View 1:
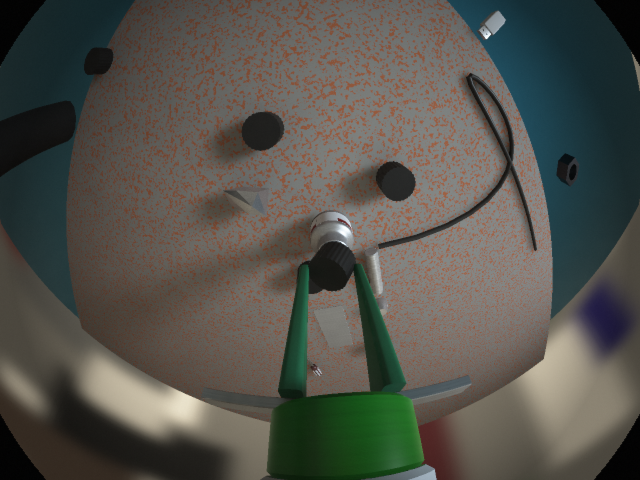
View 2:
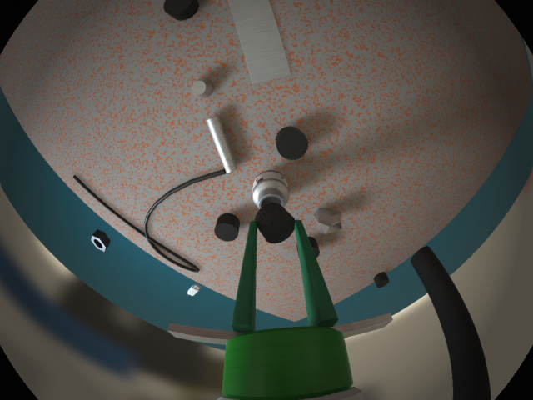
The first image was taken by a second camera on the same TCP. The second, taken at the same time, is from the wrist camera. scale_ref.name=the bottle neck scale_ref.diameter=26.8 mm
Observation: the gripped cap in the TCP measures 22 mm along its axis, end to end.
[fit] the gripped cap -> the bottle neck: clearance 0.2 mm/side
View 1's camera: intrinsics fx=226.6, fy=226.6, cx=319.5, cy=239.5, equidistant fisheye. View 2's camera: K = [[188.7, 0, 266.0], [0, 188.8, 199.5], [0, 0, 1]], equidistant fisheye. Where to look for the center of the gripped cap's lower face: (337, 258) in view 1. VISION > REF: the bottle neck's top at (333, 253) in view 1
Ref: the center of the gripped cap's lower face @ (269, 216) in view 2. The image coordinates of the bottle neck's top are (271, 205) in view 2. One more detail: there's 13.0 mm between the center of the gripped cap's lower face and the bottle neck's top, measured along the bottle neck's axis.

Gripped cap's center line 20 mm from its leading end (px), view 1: (327, 273)
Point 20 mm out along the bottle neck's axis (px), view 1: (334, 268)
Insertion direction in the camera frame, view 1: [-0.01, -0.54, 0.84]
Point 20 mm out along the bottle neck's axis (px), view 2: (272, 217)
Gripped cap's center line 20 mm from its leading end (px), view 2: (279, 228)
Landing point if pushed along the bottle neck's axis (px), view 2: (269, 209)
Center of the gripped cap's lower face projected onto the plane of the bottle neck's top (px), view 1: (336, 249)
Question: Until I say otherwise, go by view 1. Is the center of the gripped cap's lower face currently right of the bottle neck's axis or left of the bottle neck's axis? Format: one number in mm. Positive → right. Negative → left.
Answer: +2.6
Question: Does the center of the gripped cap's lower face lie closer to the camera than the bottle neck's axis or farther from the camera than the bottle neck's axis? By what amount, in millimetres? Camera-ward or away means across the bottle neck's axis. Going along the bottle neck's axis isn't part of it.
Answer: Closer, 3.8 mm
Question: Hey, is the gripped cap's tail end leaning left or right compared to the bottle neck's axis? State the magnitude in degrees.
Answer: Left, 25°
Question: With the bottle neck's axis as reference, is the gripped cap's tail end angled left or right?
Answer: Left
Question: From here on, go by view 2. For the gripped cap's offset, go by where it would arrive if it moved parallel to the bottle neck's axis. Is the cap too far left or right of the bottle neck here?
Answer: left
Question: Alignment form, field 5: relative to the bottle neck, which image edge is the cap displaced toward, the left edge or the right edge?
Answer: Left edge
